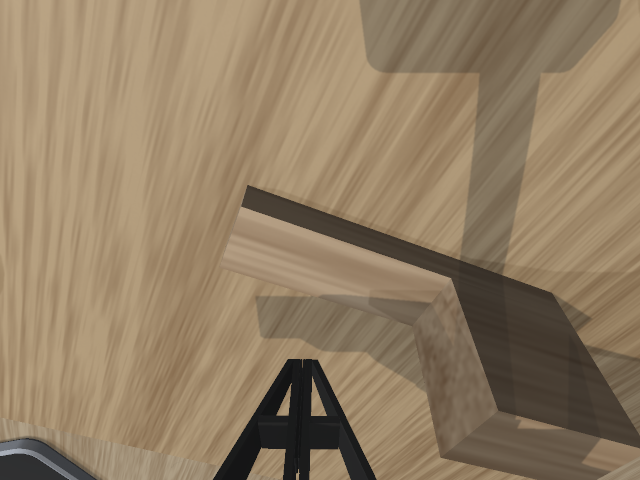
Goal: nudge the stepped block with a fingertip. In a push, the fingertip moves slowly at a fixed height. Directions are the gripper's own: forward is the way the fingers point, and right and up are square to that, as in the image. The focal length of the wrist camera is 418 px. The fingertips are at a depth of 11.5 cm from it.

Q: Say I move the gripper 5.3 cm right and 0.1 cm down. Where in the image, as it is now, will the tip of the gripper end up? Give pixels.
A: [493, 370]

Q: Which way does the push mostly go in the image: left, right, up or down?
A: right

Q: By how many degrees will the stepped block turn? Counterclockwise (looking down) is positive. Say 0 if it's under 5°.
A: -7

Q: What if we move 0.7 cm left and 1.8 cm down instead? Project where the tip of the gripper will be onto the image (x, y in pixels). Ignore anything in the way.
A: [281, 402]

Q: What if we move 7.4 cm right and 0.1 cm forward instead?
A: [571, 367]

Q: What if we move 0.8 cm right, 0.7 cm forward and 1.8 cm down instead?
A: [330, 384]
